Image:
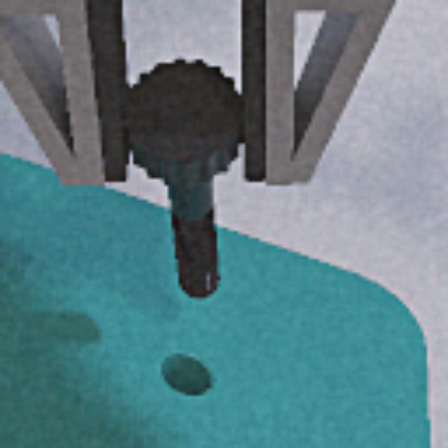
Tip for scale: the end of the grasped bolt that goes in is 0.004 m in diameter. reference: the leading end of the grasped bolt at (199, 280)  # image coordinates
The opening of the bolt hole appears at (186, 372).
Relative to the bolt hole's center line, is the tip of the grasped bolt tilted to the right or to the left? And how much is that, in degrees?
right, 13°

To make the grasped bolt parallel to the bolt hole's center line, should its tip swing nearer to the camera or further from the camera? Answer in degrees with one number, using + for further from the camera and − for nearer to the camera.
-29
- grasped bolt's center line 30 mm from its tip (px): (184, 128)
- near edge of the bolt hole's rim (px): (177, 389)
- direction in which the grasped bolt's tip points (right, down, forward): [0.00, 0.31, 0.95]
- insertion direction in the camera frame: [-0.40, 0.59, 0.70]
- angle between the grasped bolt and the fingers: 16°
